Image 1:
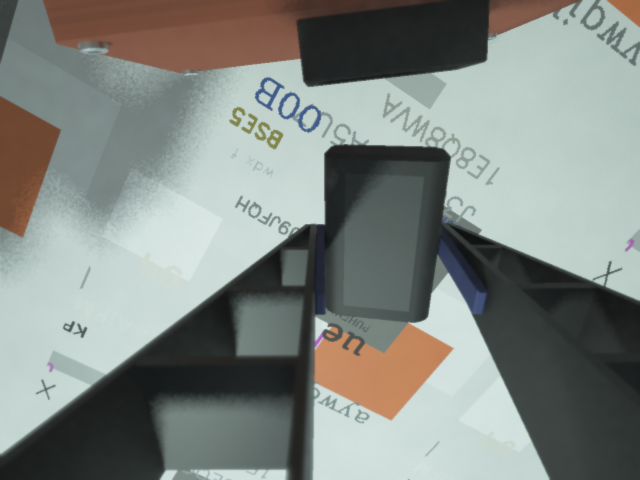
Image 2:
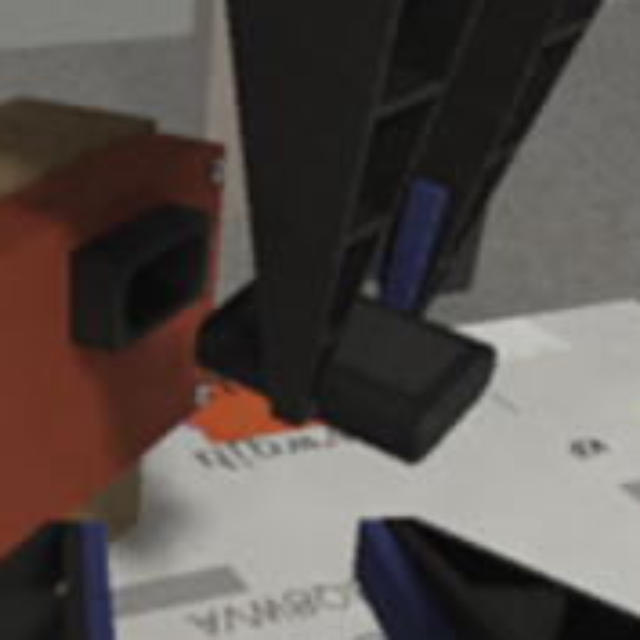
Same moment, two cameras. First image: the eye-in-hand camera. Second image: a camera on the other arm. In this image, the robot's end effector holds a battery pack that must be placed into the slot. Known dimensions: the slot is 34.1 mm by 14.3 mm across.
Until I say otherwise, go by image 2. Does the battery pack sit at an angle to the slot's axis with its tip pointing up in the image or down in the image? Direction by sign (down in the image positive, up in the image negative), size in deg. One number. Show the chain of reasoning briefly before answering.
Tip at (235, 311)
50 mm back along its center line: (450, 404)
If it were straight, that would be at (467, 368)
The difference has a component of 38.1 px down in the image
At about 5.34 px/mm, that's 38.1 / 5.34 = 7.1 mm
Its back end leans asin(7.1 / 50) = 8° that way, so its tip points up in the image
So: -8
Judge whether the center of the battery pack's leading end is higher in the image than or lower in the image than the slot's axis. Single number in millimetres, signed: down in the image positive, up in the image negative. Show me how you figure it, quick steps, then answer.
Tip at (235, 311), slot at (166, 281)
Gap along the axis ≈ 17.8 mm
Pushed straight in, it lands at (163, 293)
Its miss has a component of 12.3 px down in the image
Scale that way ≈ 4.71 px/mm
Offset = 12.3 / 4.71 = 2.6 mm
So: 2.6
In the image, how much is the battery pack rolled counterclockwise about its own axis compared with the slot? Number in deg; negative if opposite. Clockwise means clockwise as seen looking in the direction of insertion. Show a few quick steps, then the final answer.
Across its tip, its midline runs from (233, 332) to (238, 289)
Matched to the slot, that would run from (231, 334) to (240, 287)
So it's rolled about 10° counterclockwise
So: 10
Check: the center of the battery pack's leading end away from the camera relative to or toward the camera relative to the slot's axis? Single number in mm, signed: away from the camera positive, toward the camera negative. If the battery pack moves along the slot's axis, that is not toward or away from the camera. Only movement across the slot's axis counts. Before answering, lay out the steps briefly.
Image 2: tip at (235, 311), slot at (166, 281)
Image 1: tip at (386, 149), slot at (387, 76)
Let g be the gap along the axis, d the offset away from image 2's camera, and s the offset downward in image 2
s ≈ 2.6 mm
In image 2 it looks 16.0 mm out along the axis: 0.89 g + 0.45 d = 16.0
In image 1 it looks -1.2 mm across the axis (right is positive): 0.83 d - 0.56 s = -1.2
Solving: g = 17.8 mm, d = 0.3 mm
So: 0.3
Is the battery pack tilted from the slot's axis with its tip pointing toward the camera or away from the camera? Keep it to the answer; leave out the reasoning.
away
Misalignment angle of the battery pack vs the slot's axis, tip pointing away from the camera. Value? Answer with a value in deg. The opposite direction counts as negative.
2
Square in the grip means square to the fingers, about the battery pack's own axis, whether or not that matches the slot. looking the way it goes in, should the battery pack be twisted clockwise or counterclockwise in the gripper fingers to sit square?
clockwise
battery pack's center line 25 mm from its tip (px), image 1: (380, 234)
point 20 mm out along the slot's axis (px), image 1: (391, 159)
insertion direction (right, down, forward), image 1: [-0.11, -0.94, -0.33]
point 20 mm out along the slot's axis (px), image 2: (248, 301)
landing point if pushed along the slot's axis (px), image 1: (382, 77)
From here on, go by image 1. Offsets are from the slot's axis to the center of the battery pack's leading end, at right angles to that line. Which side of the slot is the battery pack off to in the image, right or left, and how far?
Left, 1.1 mm
